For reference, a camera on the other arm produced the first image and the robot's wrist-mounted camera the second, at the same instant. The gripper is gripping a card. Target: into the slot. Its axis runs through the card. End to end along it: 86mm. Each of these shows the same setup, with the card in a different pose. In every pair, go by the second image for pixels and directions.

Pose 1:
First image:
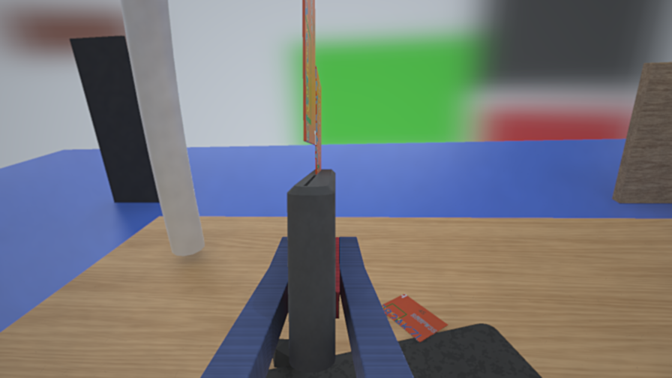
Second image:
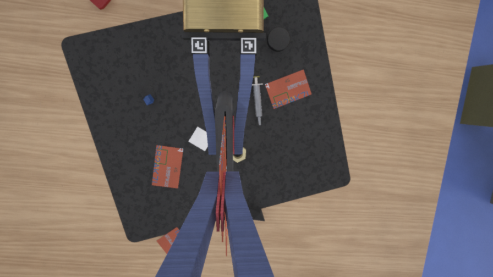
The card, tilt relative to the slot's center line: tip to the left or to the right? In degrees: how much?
0°

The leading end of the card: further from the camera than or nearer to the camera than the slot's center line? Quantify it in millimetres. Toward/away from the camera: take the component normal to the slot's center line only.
0 mm

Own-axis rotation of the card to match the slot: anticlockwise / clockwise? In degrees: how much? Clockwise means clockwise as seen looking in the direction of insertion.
0°

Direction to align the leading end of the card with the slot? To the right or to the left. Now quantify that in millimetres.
0 mm

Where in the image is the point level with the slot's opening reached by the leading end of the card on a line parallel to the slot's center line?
[225, 139]

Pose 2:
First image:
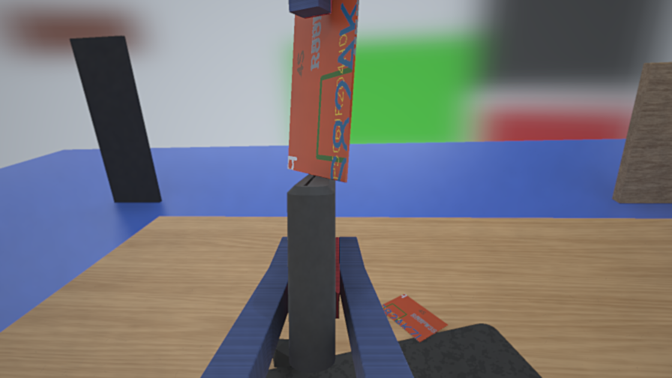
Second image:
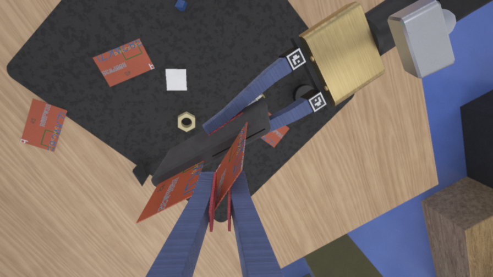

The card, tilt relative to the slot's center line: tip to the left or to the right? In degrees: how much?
right, 1°

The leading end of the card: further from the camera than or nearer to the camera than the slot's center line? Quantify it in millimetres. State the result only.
further, 4 mm

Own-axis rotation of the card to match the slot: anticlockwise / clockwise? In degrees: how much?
clockwise, 29°

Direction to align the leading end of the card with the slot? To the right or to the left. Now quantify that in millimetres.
right, 5 mm

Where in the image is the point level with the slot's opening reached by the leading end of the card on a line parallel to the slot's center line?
[231, 146]

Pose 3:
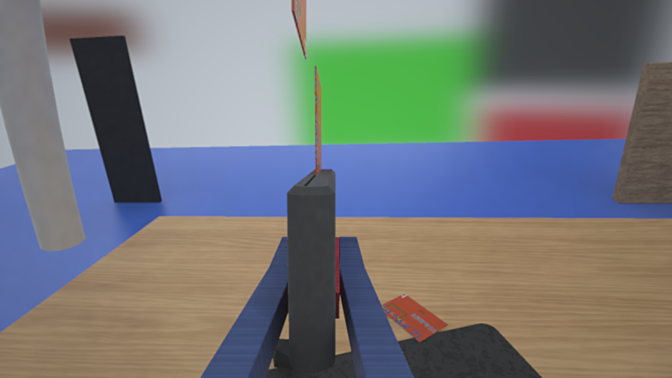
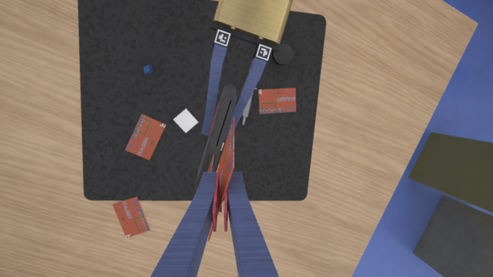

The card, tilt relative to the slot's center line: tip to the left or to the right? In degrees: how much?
0°

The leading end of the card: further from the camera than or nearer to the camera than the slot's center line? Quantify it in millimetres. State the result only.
further, 1 mm

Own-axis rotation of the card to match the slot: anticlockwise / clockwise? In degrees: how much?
clockwise, 1°

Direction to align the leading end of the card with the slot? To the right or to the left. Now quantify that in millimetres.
left, 4 mm

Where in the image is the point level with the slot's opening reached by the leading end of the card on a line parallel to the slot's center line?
[226, 125]

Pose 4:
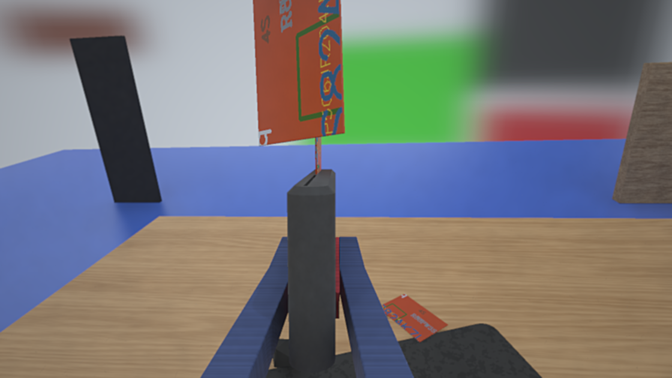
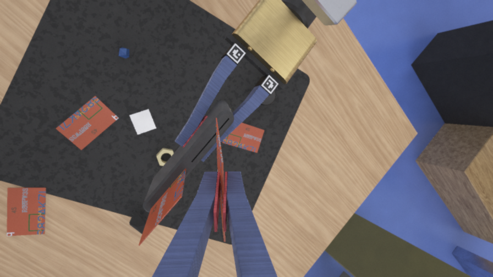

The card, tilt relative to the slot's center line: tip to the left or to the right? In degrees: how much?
right, 1°

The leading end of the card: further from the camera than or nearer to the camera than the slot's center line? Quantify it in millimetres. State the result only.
further, 2 mm

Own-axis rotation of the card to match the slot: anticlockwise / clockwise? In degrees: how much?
clockwise, 41°

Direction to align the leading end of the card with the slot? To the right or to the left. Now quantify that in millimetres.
left, 6 mm

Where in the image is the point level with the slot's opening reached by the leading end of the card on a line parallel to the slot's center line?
[216, 142]
